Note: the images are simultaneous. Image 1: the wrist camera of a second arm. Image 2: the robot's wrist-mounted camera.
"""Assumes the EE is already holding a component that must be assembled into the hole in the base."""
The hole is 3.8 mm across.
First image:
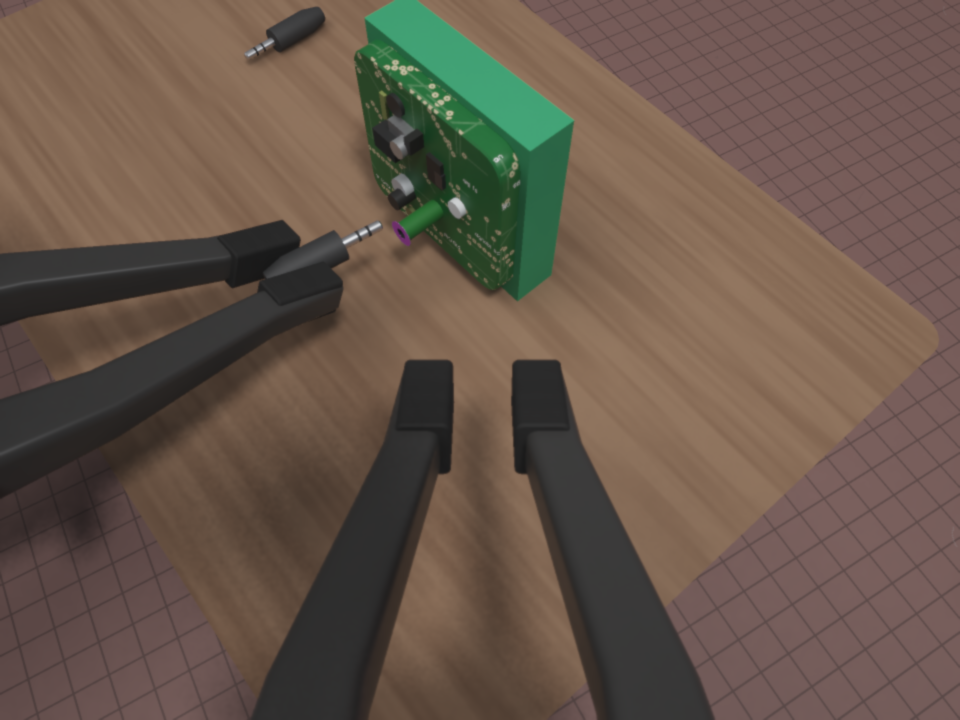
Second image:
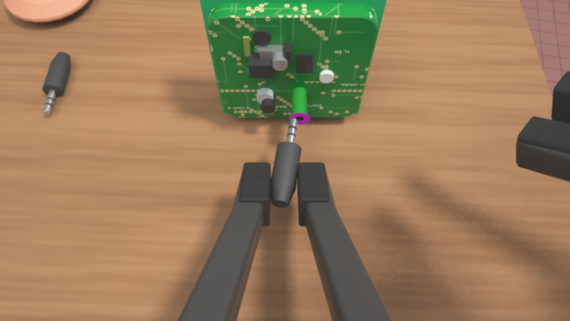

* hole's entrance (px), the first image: (401, 233)
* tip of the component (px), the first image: (380, 224)
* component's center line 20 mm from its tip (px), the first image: (323, 253)
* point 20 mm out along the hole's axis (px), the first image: (351, 268)
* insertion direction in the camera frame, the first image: [0.74, -0.59, 0.32]
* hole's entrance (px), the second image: (299, 118)
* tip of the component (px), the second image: (293, 119)
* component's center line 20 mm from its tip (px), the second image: (287, 161)
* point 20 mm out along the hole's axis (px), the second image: (300, 158)
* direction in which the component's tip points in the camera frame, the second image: [0.14, -0.86, 0.49]
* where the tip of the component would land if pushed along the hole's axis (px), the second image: (293, 110)
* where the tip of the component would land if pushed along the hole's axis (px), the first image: (393, 215)
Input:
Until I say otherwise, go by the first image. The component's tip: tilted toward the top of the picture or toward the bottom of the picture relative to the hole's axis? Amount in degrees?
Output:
7° down
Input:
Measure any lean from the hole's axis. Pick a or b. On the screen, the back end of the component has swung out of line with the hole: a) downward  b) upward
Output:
b
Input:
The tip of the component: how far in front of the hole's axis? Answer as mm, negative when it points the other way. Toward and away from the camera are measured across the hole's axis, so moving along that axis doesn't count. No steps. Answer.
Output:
3.7
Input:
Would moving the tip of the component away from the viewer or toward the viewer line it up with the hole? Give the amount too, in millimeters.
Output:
3.7 mm away
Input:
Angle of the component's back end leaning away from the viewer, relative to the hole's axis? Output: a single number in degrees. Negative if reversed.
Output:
5
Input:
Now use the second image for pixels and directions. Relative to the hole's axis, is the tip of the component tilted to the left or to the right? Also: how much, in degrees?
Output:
8° right
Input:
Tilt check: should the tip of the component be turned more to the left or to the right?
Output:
left
